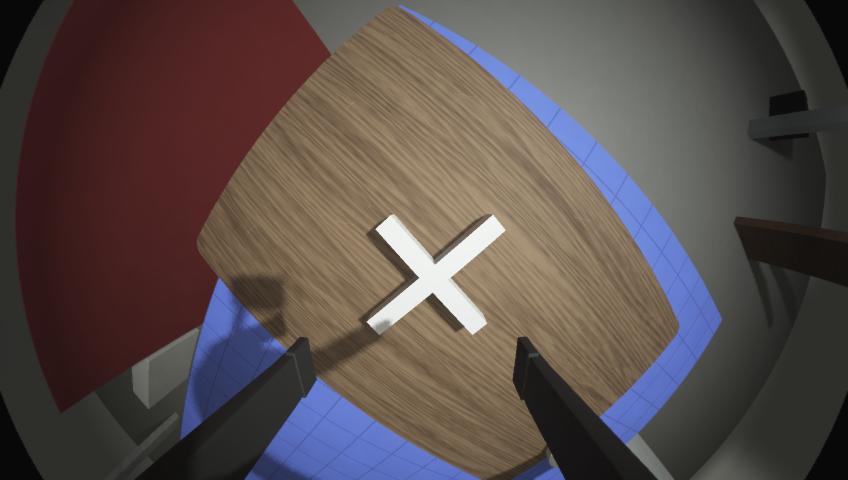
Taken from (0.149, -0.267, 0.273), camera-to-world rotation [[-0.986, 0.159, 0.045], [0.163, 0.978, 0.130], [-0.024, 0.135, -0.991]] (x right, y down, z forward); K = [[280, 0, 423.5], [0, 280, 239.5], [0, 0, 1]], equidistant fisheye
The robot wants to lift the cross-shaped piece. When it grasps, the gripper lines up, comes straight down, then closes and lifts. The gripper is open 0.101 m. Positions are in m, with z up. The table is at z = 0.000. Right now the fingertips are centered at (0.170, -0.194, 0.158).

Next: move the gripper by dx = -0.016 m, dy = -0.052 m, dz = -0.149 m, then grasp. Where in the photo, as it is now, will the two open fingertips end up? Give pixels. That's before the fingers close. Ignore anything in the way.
(376, 226) and (482, 224)

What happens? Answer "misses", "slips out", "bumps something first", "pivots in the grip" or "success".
bumps something first
